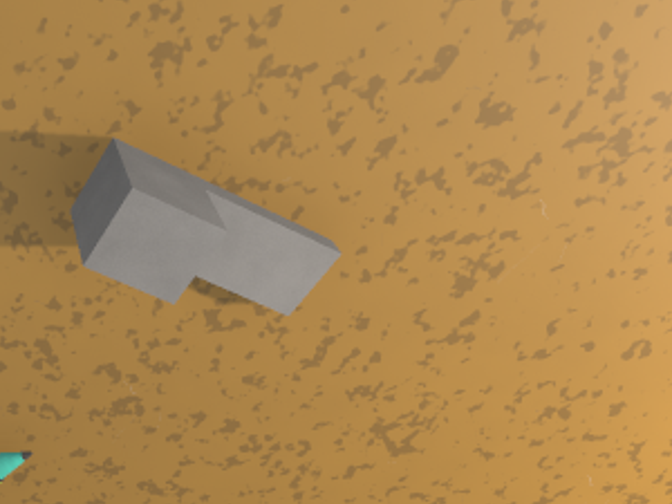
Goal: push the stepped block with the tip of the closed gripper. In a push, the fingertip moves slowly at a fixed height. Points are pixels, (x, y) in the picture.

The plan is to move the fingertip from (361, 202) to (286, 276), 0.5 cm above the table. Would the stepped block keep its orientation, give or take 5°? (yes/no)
no
